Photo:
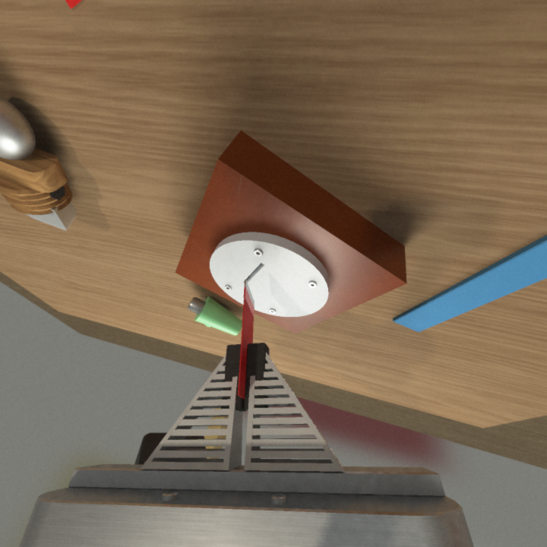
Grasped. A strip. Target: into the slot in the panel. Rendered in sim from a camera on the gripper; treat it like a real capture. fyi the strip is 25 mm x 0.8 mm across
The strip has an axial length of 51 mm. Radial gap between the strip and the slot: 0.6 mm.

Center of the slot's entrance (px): [253, 274]
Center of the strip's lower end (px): [249, 291]
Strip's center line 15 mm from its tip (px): [248, 318]
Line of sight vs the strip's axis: 62°
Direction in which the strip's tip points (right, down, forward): [-0.01, -0.84, 0.54]
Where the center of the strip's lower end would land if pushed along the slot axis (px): [259, 266]
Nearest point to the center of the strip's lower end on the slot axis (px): [243, 298]
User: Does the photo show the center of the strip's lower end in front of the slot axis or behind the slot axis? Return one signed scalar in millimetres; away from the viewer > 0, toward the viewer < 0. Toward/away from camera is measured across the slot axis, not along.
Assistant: -9.6
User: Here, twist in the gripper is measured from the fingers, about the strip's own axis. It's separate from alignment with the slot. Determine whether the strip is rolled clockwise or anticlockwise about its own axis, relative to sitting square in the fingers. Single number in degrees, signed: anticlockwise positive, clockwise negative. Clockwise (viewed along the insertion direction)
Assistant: -5
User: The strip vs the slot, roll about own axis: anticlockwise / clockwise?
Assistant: Anticlockwise
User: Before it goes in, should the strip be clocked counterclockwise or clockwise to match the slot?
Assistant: clockwise
